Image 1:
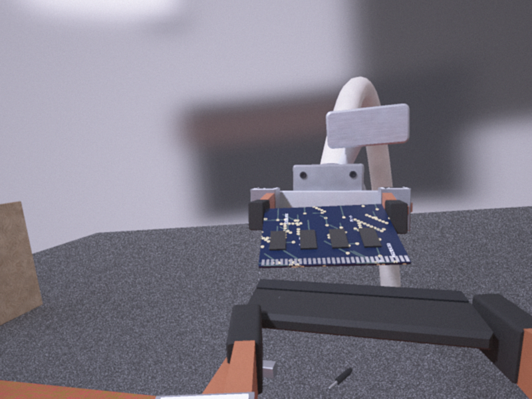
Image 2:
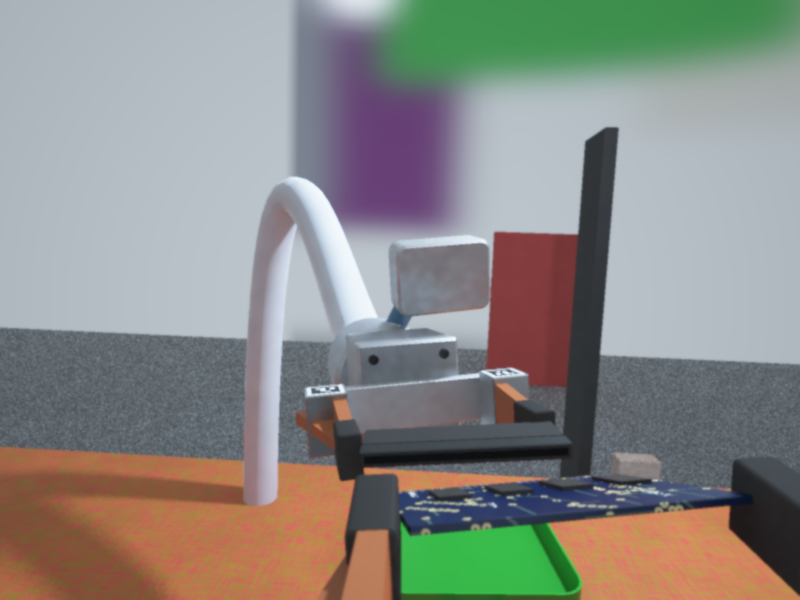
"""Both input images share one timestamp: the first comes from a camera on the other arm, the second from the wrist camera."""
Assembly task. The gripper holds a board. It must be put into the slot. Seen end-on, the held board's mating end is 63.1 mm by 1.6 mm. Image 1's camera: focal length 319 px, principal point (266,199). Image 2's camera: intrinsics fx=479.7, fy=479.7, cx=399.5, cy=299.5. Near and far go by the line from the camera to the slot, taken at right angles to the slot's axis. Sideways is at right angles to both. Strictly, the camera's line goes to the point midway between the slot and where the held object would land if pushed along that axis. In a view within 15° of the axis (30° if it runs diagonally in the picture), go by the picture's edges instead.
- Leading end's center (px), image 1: (333,265)
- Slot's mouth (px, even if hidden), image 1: (354,290)
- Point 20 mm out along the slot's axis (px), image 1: (351,267)
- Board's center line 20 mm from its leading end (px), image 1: (327,237)
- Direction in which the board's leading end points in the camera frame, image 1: [-0.06, 0.49, -0.87]
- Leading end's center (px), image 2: (504,485)
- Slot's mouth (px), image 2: (466,456)
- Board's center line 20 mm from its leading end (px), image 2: (531,495)
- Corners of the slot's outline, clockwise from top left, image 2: (364,456), (567,447), (568,455), (364,464)
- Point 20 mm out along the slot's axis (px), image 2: (475,483)
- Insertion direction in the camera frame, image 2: [0.01, -0.05, 1.00]
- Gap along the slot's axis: 22 mm
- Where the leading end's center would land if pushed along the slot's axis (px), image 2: (490,455)
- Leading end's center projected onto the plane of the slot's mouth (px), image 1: (332,289)

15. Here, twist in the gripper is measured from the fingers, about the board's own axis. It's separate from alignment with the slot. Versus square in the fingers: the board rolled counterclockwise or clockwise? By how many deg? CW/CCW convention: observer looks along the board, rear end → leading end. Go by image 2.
1° counterclockwise

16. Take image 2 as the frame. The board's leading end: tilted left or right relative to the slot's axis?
Left

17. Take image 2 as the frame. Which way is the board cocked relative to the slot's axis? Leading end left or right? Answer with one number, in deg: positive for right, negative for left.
-13

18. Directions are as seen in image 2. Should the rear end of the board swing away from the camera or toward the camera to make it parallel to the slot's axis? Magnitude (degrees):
15° away

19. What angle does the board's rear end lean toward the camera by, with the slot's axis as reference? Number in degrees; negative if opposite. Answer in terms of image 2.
15

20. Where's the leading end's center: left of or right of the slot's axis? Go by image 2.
Right

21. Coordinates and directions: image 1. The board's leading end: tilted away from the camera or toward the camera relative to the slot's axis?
Away
